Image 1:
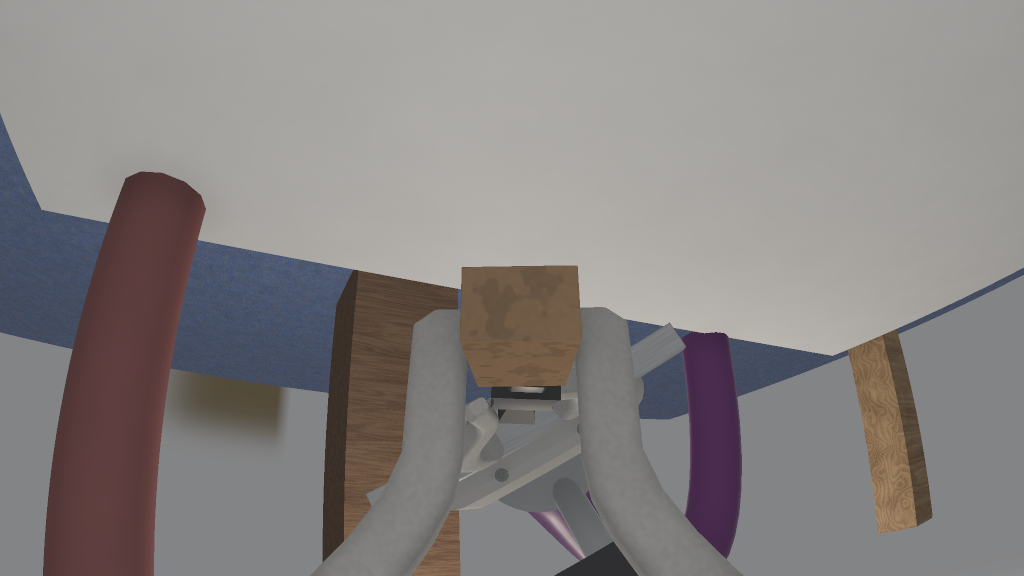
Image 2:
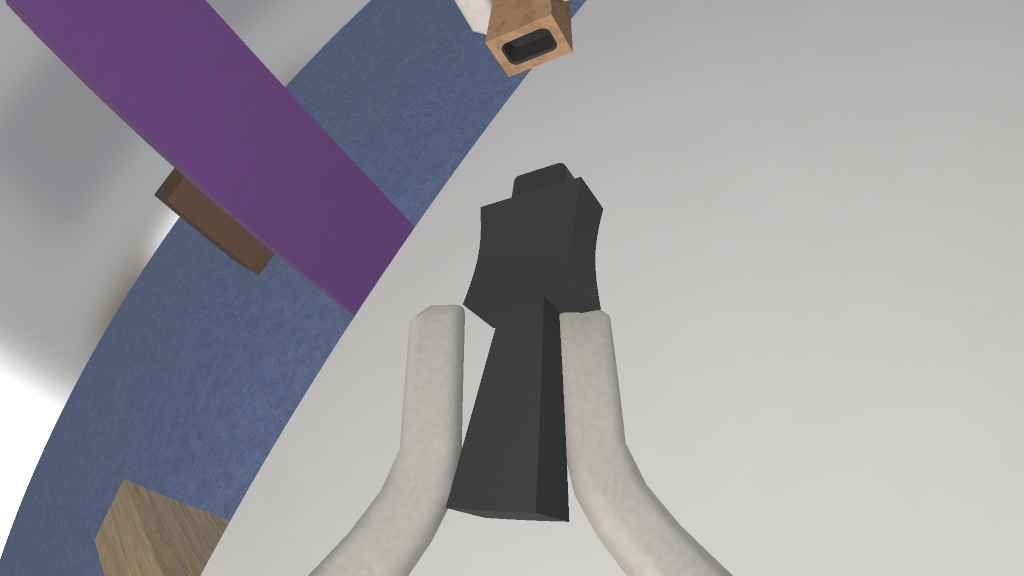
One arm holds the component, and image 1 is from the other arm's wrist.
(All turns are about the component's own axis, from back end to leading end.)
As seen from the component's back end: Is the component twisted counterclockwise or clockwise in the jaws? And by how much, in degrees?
counterclockwise, 31.2 degrees
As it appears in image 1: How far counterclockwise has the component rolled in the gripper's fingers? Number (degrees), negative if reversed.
-31.2
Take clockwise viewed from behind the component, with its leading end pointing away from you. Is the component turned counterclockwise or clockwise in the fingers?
counterclockwise
